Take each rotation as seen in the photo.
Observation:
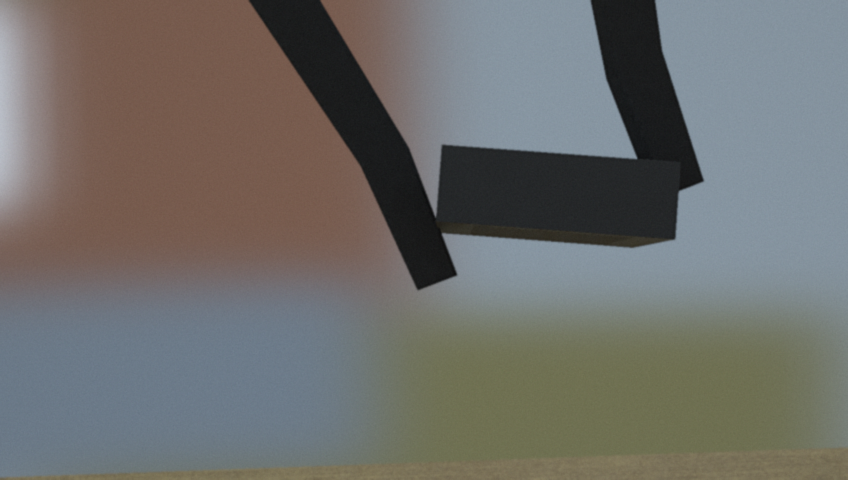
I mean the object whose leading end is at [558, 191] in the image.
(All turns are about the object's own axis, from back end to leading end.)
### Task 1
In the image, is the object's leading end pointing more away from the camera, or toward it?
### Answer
Toward
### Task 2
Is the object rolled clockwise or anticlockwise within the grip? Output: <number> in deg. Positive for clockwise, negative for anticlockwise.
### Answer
25
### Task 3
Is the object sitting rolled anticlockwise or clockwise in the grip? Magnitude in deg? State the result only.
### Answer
Clockwise, 25 deg
